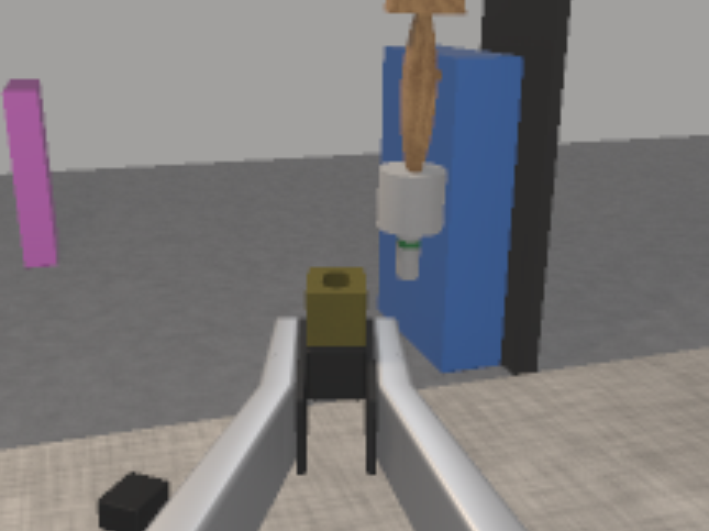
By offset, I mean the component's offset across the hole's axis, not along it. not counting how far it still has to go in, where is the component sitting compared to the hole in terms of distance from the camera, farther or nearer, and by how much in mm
farther, 4.1 mm

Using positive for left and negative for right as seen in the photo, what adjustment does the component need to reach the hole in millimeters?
+14.4 mm

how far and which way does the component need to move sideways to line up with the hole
14.4 mm left

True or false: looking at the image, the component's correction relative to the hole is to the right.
False

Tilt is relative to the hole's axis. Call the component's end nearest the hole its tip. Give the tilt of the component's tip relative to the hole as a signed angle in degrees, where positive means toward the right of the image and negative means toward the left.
-2°

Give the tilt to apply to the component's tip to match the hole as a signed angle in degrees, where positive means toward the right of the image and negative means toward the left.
+2°

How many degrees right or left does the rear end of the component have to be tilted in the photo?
2° left.
